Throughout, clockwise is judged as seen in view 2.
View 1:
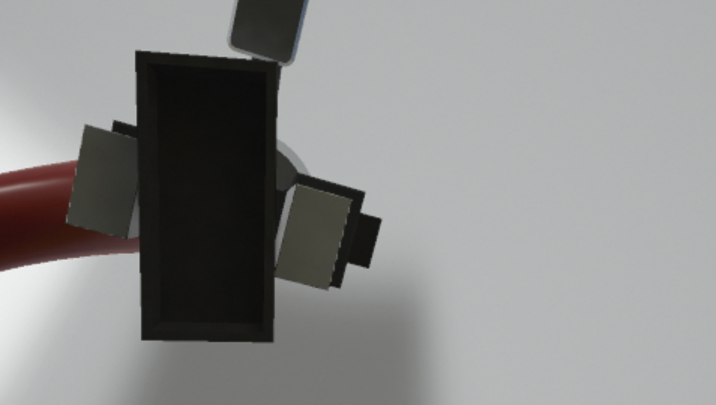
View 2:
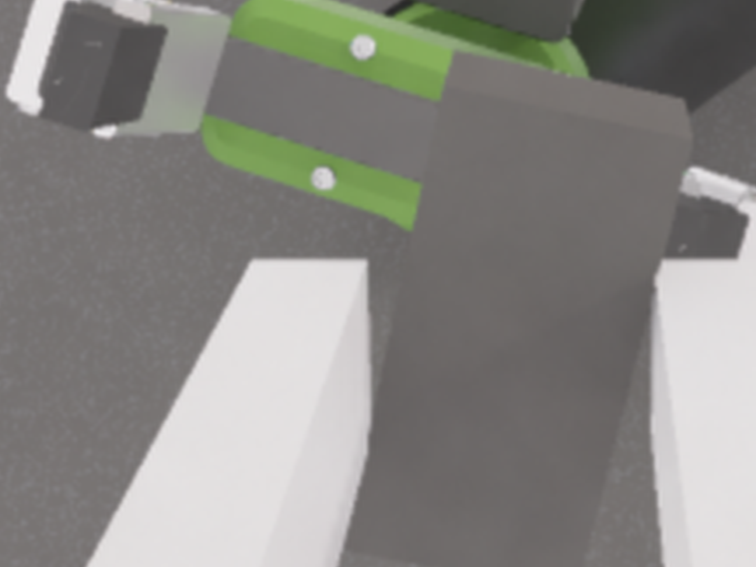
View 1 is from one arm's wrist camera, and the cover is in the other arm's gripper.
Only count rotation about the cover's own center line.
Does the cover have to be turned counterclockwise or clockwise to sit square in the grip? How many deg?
Counterclockwise, 13°
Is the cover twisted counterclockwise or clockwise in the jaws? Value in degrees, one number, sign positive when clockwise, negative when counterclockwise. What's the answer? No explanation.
13
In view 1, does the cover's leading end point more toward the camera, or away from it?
Toward
